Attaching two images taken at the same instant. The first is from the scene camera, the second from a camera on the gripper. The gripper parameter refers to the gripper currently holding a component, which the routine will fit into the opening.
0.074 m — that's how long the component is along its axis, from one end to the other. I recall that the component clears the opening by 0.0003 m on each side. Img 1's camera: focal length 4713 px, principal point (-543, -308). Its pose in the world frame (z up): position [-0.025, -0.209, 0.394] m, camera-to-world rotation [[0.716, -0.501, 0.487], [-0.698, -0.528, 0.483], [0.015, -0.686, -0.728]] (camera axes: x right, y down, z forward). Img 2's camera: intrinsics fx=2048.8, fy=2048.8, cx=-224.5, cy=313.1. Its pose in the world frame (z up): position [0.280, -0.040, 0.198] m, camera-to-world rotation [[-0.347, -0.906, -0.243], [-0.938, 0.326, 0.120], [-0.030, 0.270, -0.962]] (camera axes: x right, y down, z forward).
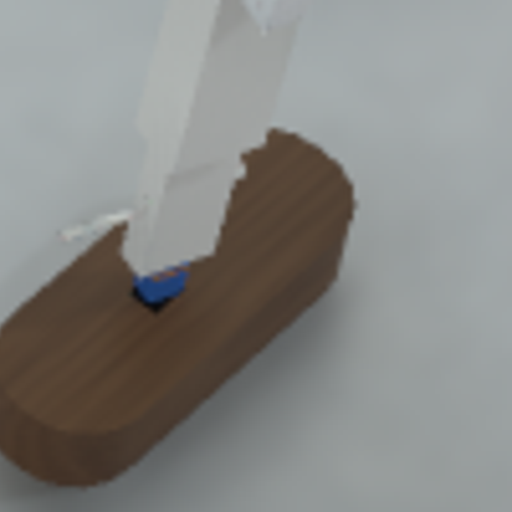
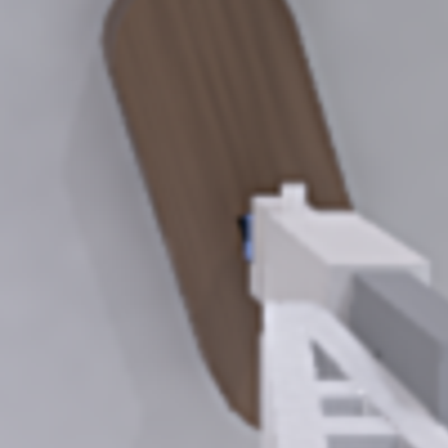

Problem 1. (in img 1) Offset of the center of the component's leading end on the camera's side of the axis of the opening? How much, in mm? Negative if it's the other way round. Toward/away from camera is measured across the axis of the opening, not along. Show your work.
Img 1: tip at (157, 288), opening at (156, 290)
Img 2: tip at (262, 235), opening at (262, 234)
Let g be the gap along the axis, d the offset away from img 1's camera, and s the offset to the right in img 1
s ≈ 0.0 mm
In img 1 it looks 0.2 mm out along the axis: 0.6 g + 0.8 d = 0.2
In img 2 it looks 0.1 mm out along the axis: 0.3 g - 0.94 d - 0.15 s = 0.1
Solving: g = 0.3 mm, d = 0.0 mm
=> 0.0
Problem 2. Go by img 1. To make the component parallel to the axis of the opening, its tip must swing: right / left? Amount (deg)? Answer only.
right, 2°
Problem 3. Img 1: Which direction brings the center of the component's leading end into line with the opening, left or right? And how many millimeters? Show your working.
Tip at (157, 288), opening at (156, 290)
Gap along the axis ≈ 0.4 mm
Pushed straight in, it lands at (156, 290)
Its miss has a component of 0.0 px left
Scale that way ≈ 10.15 px/mm
Offset = 0.0 / 10.15 = 0.0 mm
=> 0.0 mm
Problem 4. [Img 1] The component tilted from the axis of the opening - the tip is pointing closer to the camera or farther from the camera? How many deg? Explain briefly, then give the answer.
If it were straight, the component would be seen about 37° from end-on
It's seen about 42° from end-on
Its rear end leans 42 - 37 = 5° farther from the camera, so its tip points closer to the camera
=> closer, 5°
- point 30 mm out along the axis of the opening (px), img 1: (195, 103)
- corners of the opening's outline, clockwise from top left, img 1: (129, 292), (158, 267), (184, 287), (155, 312)
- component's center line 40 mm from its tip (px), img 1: (233, 11)
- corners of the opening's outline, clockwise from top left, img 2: (237, 218), (272, 206), (286, 250), (251, 262)
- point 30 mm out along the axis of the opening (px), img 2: (337, 323)
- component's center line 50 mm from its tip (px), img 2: (380, 341)
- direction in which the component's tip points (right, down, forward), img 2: [0.07, -0.18, 0.98]
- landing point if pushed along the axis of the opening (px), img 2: (262, 234)
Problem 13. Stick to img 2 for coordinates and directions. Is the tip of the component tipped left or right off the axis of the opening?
right
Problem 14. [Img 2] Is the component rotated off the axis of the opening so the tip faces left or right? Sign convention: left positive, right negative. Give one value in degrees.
-2
